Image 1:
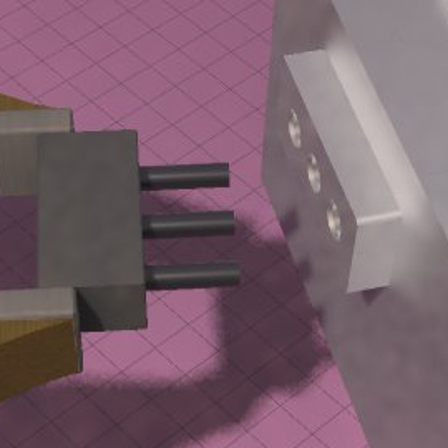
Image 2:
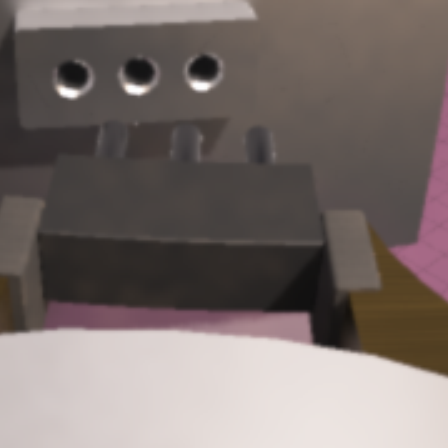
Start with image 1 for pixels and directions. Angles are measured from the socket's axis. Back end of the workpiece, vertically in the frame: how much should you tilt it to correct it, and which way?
8°, down
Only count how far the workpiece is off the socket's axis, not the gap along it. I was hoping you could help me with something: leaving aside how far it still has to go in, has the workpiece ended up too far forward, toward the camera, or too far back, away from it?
forward
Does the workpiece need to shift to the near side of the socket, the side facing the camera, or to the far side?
far
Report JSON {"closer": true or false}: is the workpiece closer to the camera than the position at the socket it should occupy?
{"closer": true}
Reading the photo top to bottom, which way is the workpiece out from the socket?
Toward the bottom
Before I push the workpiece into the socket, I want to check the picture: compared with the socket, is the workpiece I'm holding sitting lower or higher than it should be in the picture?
lower
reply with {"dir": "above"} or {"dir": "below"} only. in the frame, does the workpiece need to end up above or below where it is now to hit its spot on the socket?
{"dir": "above"}
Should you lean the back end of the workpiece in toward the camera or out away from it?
toward
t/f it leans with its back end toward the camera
false
